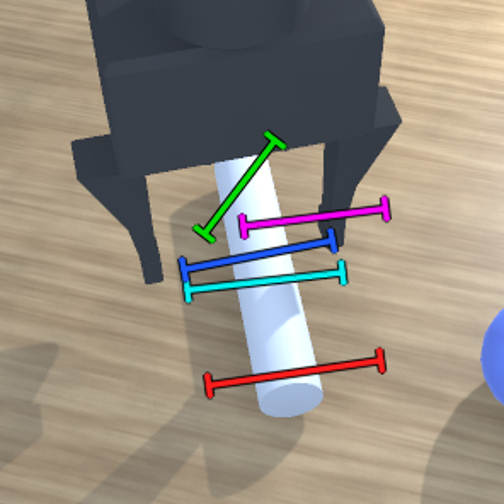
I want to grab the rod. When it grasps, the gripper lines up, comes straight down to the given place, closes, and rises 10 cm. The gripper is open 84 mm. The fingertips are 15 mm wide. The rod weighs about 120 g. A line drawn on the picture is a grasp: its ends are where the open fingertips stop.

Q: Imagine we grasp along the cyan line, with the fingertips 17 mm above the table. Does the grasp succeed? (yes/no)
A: yes
